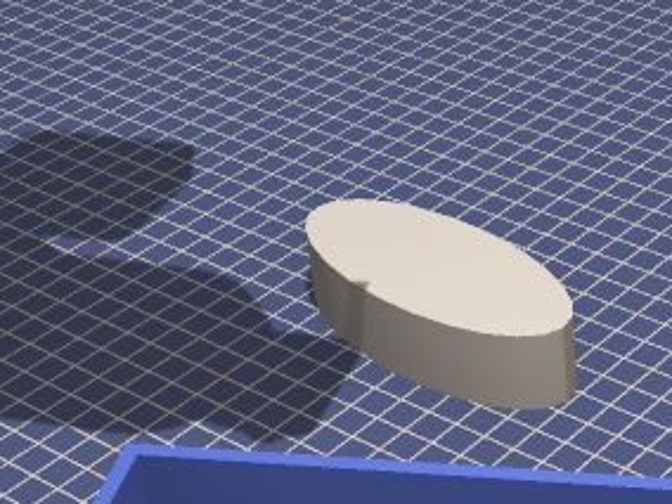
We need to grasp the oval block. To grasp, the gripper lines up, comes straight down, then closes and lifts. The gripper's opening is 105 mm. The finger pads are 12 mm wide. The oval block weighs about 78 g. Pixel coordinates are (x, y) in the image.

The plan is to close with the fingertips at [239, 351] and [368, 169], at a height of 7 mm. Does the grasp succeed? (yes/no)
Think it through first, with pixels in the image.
Way in: clear.
The fingers overlap it by 18 mm from their tips.
They only catch its edge, so the first finger pushes it aside.
Answer: no
